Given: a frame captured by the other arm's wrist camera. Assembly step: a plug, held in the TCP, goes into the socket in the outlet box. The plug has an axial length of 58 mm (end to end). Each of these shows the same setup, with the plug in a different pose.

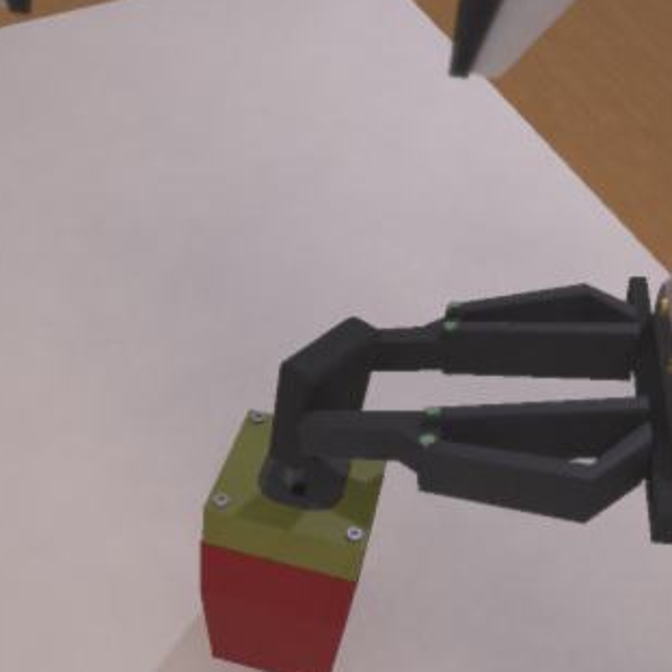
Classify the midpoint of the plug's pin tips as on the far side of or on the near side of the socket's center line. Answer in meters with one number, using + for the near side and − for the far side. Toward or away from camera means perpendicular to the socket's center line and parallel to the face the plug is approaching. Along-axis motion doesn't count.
-0.0022
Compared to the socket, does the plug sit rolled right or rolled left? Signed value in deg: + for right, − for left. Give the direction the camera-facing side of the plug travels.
-25
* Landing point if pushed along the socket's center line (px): (309, 467)

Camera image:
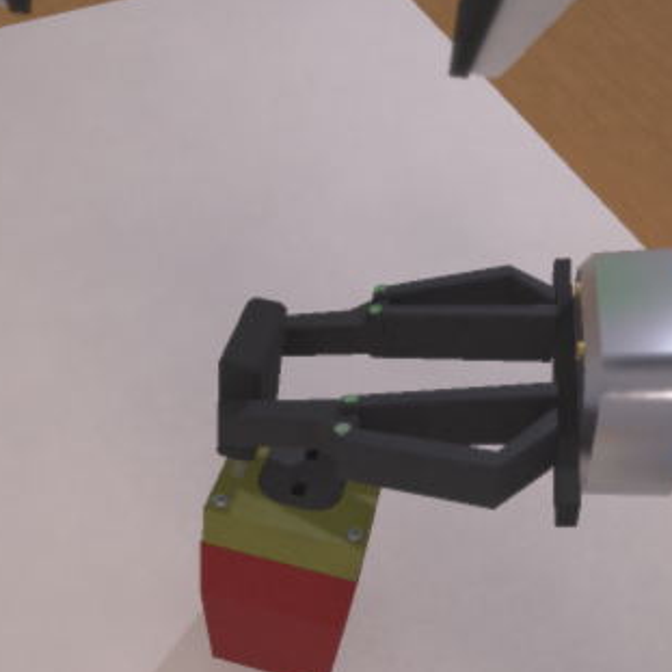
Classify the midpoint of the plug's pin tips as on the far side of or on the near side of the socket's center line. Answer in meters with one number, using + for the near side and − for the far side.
-0.0045
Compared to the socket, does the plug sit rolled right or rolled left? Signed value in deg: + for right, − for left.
2
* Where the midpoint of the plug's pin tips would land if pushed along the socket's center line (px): (246, 456)

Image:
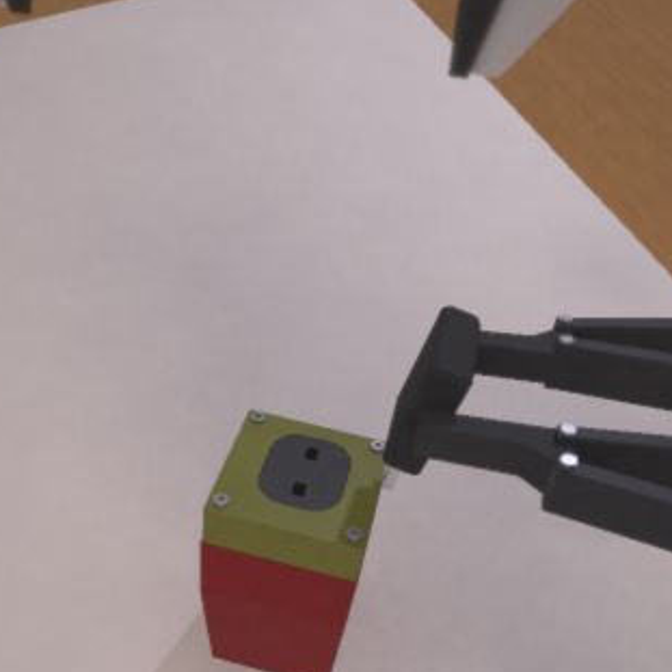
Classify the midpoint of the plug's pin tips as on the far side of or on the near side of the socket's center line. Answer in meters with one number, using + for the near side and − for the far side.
0.0012
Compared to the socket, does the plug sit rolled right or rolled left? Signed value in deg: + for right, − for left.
0
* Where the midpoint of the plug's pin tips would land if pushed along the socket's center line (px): (384, 489)

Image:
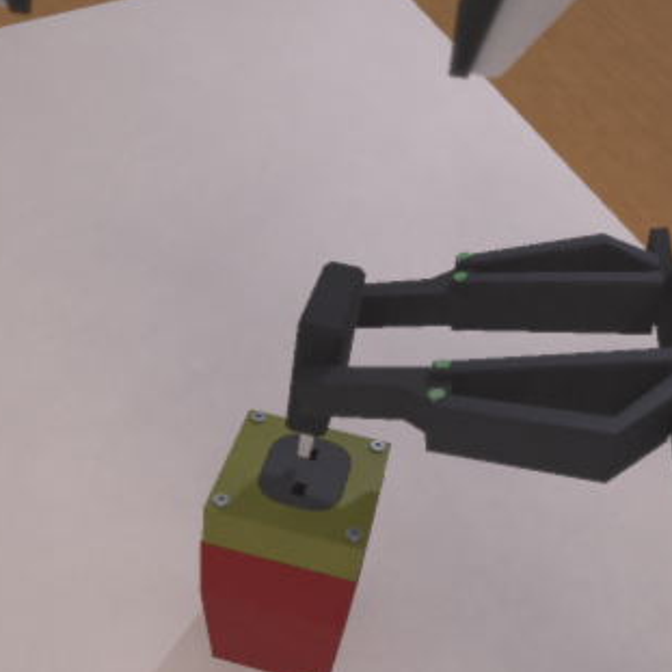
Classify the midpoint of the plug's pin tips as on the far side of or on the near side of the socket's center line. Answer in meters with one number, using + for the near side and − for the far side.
0.0000
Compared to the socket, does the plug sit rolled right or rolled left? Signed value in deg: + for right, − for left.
0
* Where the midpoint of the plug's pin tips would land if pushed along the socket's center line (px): (305, 470)

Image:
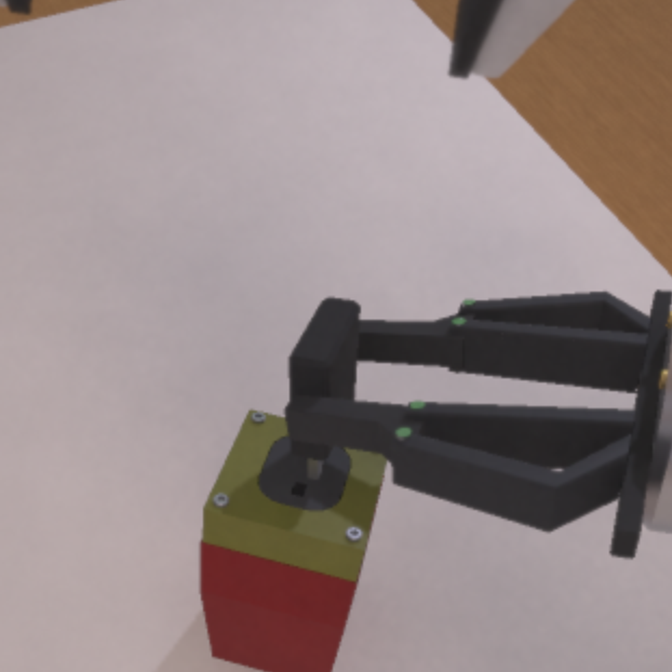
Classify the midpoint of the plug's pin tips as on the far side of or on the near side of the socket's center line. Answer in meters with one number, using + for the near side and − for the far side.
-0.0061
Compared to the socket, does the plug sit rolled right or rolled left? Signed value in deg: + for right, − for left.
-4
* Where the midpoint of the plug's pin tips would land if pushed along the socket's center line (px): (322, 463)

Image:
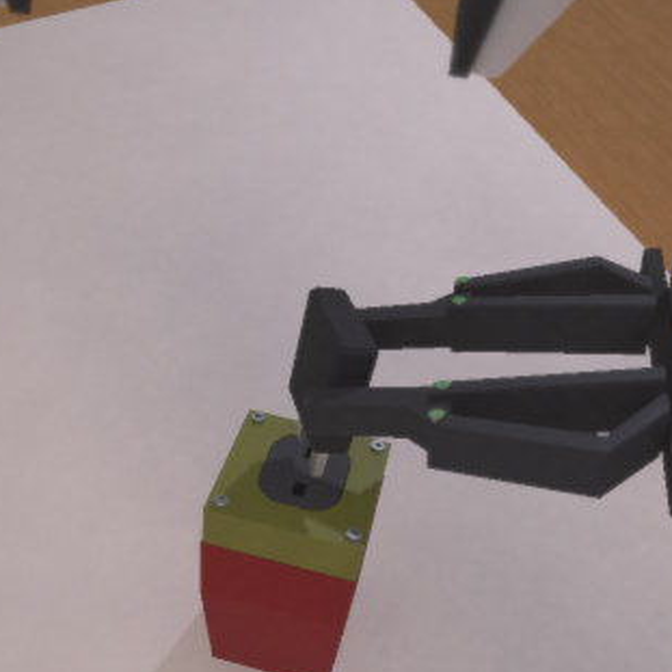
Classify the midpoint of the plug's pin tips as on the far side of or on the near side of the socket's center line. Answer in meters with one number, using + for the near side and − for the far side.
0.0001
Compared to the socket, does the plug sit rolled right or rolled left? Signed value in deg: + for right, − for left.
26
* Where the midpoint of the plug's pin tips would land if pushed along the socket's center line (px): (305, 471)

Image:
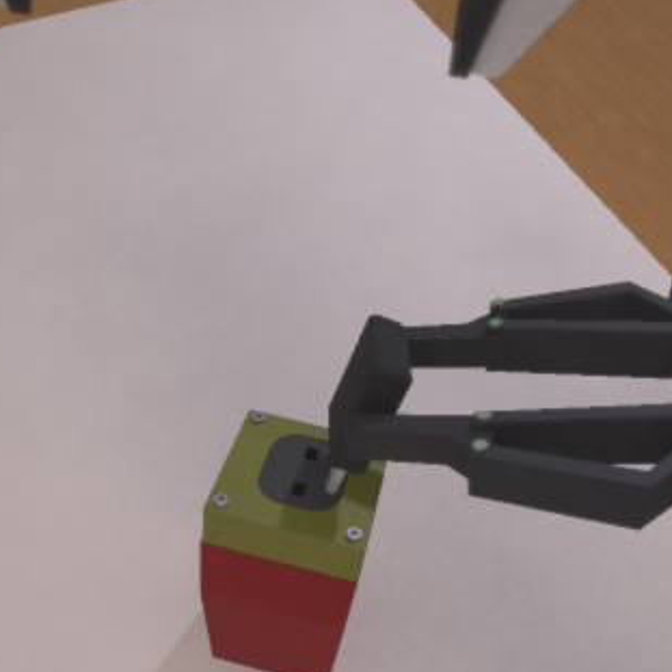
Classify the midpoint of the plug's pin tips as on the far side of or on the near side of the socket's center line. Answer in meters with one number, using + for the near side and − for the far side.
0.0011
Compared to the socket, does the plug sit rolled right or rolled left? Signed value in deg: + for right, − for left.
10
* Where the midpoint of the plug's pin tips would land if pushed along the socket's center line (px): (328, 476)

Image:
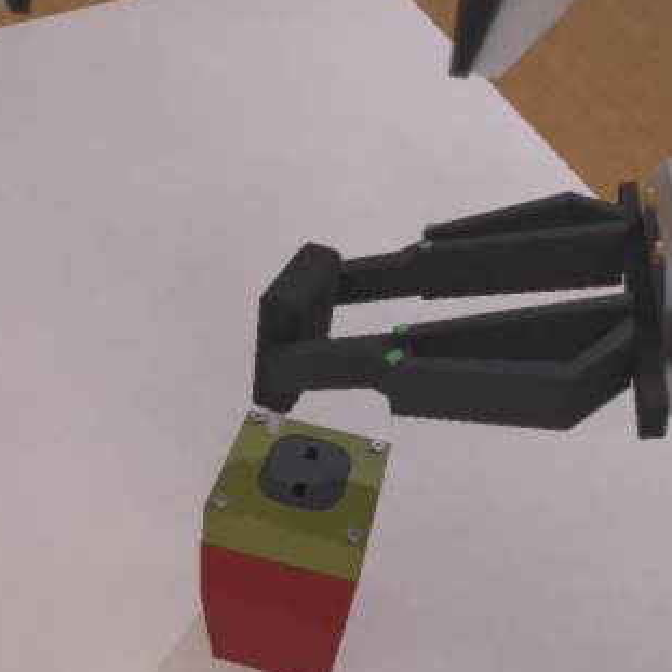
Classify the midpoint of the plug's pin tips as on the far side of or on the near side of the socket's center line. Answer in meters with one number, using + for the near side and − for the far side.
-0.0080
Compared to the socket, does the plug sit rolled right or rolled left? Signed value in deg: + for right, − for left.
-7
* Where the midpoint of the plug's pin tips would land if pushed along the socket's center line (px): (281, 453)
